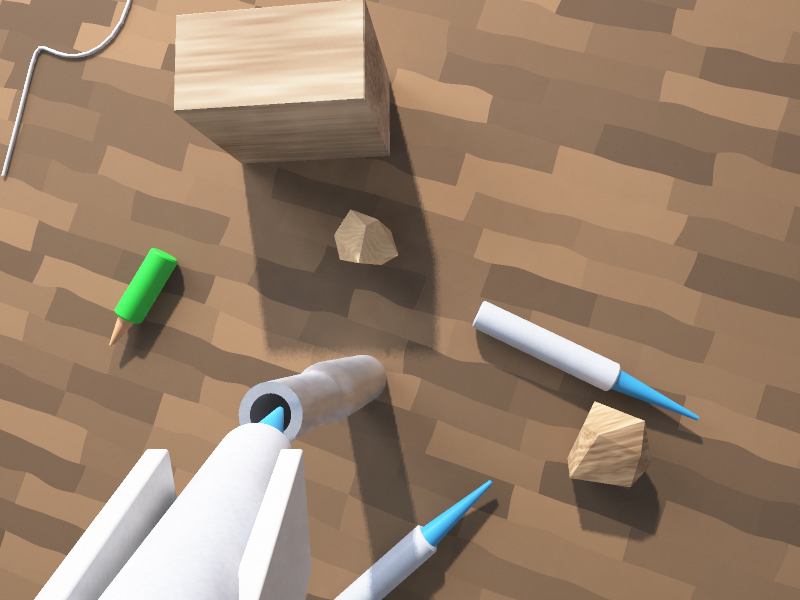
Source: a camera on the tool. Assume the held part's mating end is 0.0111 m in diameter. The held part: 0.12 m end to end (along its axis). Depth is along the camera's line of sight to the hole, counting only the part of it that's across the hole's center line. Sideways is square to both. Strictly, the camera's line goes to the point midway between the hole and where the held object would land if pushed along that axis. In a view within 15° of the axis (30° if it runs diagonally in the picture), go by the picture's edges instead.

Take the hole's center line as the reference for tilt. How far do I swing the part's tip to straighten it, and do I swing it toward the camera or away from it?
11°, toward the camera
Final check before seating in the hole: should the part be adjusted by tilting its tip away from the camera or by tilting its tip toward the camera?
It should be adjusted by tilting its tip 11° toward the camera.
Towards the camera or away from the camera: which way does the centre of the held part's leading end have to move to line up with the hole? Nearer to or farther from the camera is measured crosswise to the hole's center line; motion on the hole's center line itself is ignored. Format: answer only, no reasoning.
Away
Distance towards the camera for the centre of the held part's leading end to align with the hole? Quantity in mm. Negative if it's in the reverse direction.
-5.1
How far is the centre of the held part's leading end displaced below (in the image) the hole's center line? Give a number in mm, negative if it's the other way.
-0.2
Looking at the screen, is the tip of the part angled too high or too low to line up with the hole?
Too high
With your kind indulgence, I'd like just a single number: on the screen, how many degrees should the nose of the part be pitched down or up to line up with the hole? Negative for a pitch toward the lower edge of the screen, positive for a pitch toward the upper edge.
-10°
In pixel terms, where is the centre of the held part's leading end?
(279, 410)
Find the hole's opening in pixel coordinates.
(270, 414)
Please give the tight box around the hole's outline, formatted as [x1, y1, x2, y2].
[249, 393, 291, 436]
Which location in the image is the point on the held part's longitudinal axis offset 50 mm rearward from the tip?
(250, 469)
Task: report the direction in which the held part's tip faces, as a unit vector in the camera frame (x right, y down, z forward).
[-0.12, -0.01, 0.99]
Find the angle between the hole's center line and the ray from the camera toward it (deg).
22°
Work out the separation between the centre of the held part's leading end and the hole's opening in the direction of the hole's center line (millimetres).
5.0 mm
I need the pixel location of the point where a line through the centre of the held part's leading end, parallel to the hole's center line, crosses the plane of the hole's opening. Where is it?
(285, 408)
